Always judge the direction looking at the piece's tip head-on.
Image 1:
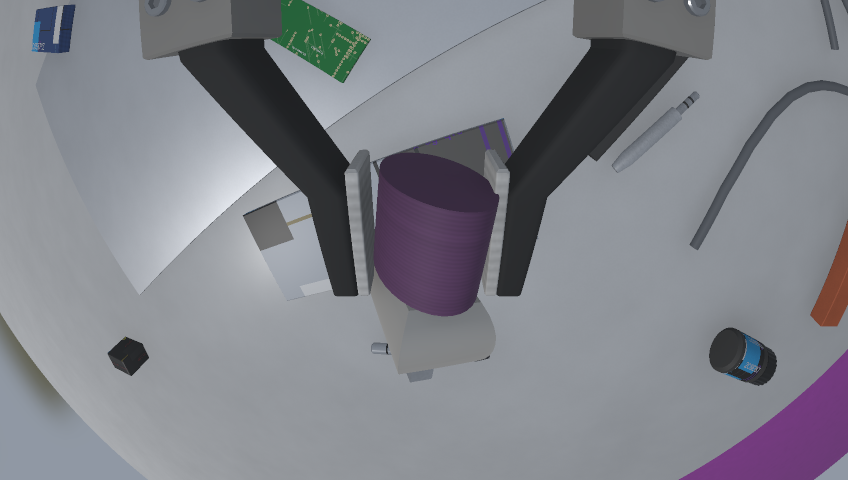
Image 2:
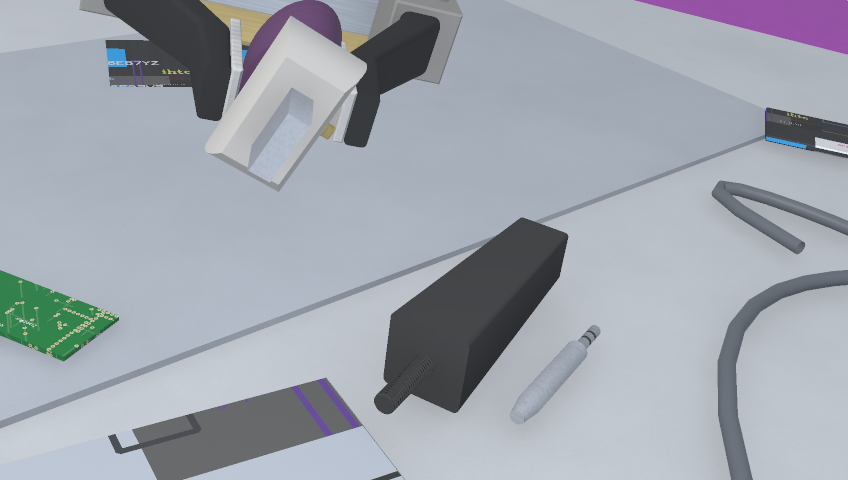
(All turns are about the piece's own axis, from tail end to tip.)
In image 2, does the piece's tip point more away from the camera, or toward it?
toward

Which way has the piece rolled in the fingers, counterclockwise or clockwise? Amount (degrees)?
clockwise, 19°

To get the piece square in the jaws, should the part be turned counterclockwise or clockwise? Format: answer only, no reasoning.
counterclockwise
